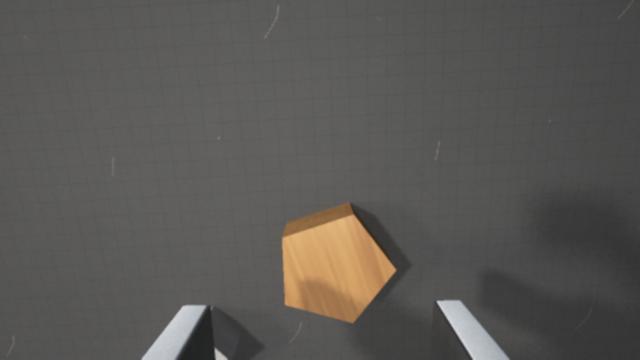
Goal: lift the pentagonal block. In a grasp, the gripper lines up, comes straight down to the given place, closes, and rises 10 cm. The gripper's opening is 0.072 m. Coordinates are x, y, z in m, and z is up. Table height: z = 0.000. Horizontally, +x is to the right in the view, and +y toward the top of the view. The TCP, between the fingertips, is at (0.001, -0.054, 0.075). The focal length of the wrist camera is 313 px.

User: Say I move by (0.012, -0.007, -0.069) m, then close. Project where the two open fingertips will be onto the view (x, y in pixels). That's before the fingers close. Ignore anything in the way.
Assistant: (277, 258) and (407, 255)

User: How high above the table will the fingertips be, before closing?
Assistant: 0.006 m

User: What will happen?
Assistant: It's held firmly, and lifts cleanly.
